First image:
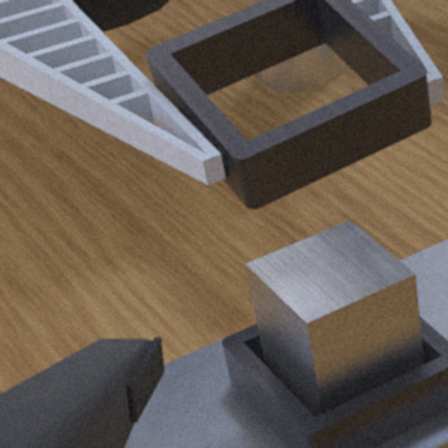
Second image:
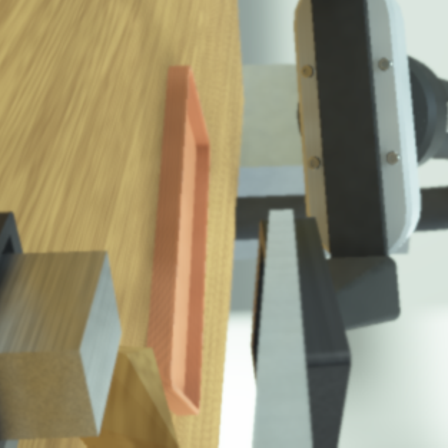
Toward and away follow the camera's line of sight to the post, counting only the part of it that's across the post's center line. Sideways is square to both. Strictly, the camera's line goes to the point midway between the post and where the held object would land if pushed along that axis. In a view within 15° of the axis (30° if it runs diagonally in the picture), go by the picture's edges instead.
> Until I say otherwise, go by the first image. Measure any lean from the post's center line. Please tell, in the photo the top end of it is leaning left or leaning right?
left

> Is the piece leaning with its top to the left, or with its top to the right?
Top to the left

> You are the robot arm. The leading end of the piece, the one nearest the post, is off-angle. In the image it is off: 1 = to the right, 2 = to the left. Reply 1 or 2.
1

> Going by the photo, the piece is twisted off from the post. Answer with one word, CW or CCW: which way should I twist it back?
CCW

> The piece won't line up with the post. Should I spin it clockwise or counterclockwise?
Spin it 2.4° counterclockwise.

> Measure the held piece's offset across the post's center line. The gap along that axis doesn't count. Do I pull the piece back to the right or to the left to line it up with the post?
right

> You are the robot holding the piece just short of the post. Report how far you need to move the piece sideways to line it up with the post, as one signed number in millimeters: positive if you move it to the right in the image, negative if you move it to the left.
+2 mm

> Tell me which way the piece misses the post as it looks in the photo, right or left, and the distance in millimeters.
Left, 2 millimeters

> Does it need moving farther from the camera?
No.

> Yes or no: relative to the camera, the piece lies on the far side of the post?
Yes

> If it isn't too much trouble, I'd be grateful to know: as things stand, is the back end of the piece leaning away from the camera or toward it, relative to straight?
Toward

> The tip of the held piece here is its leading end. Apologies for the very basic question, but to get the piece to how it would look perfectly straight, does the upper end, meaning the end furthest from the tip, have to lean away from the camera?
Yes
